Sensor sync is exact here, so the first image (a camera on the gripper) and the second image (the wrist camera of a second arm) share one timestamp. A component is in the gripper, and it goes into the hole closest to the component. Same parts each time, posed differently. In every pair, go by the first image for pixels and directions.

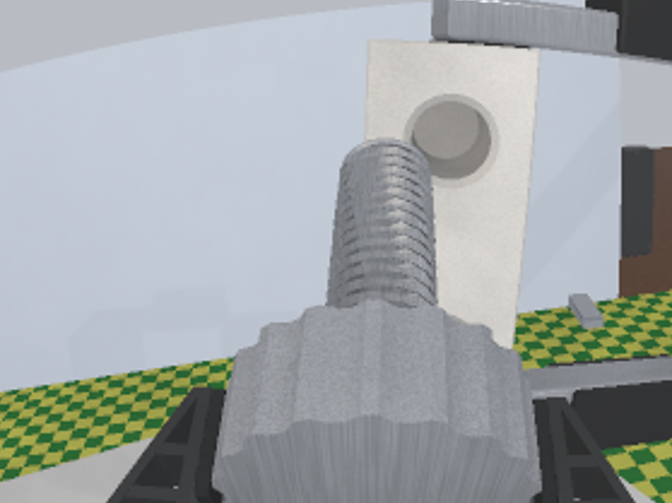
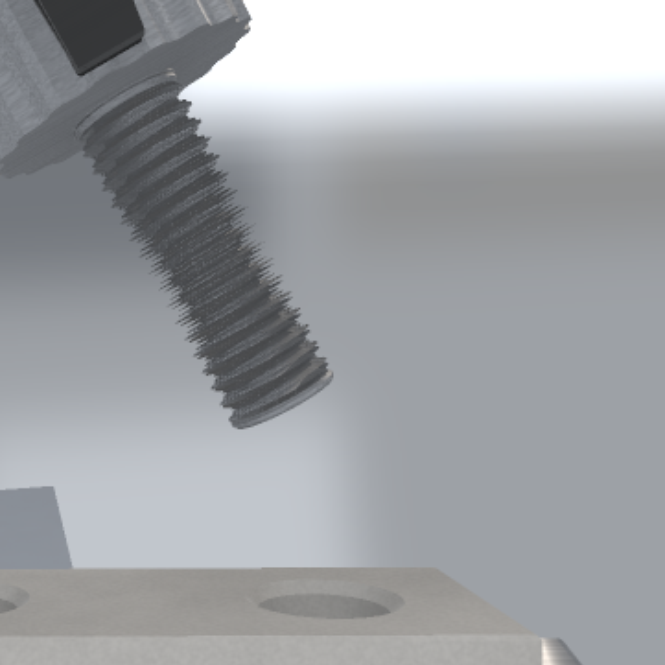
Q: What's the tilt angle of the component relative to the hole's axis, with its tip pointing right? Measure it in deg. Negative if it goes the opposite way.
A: -1

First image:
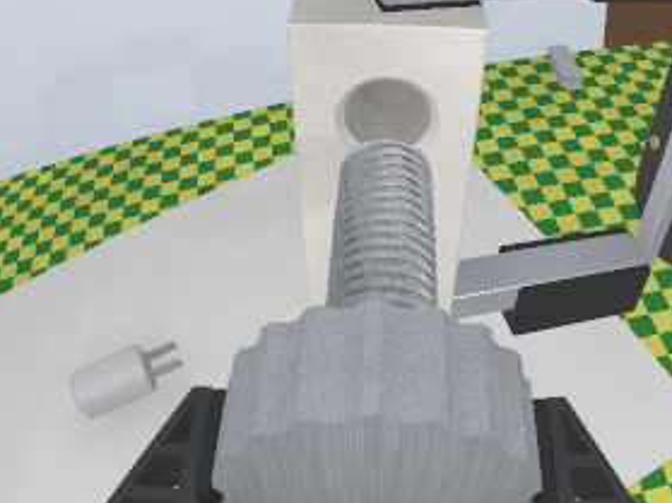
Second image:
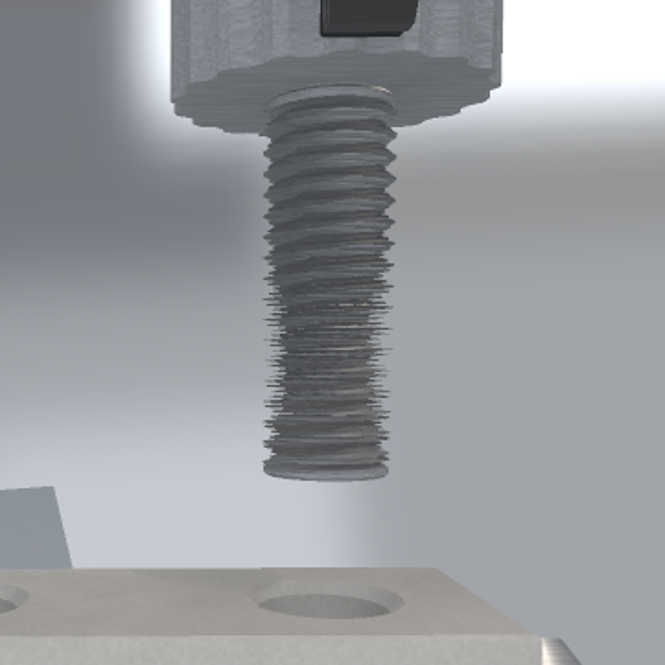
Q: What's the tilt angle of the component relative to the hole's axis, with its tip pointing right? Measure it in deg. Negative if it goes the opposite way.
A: 0

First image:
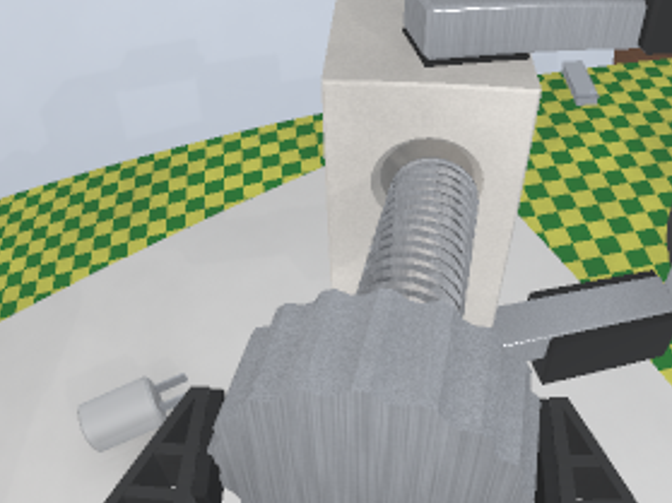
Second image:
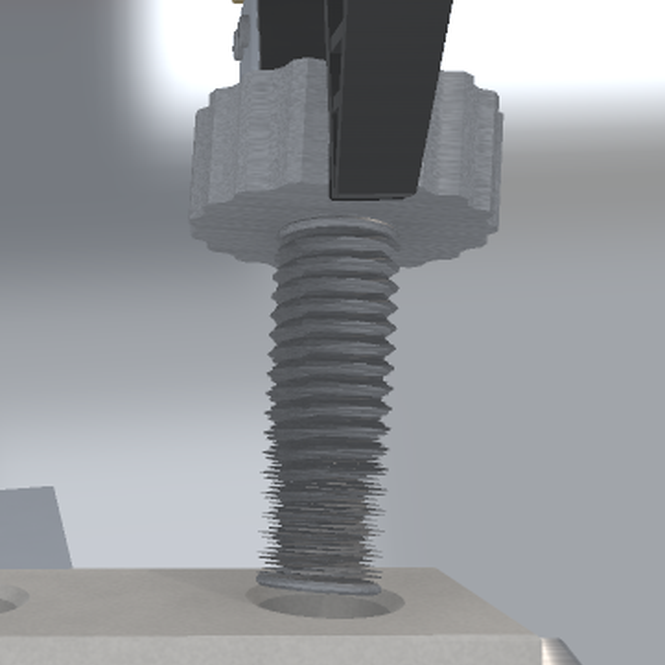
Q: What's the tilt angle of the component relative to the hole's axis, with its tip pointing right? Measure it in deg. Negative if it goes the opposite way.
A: +9

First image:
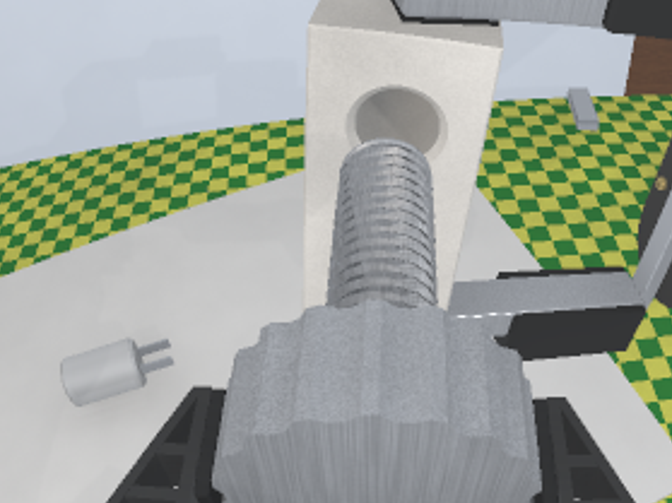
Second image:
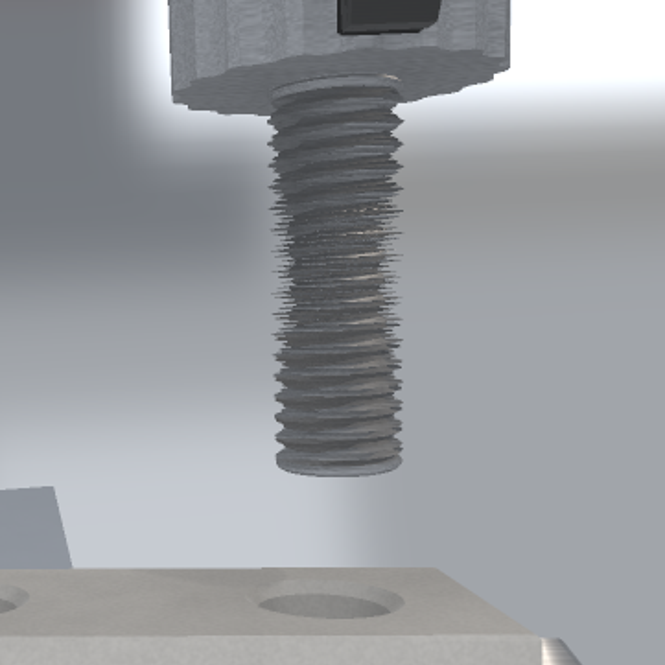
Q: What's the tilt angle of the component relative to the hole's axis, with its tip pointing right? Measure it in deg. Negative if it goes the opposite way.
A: -5
